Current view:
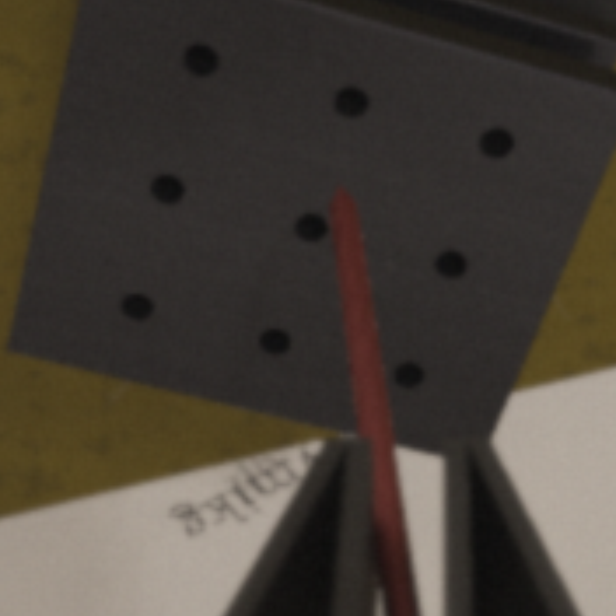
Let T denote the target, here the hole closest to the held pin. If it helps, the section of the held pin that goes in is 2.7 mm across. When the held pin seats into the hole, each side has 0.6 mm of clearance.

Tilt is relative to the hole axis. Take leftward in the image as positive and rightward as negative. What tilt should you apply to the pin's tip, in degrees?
-7°

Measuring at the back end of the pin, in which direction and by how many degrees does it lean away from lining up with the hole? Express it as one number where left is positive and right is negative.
-7°

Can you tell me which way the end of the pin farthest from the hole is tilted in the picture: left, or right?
Right

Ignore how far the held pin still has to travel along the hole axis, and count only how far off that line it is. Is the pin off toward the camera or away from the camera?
toward the camera

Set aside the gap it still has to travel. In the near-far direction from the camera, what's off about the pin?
It's too near the camera.

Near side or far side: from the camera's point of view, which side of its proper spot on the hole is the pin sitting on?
Near side
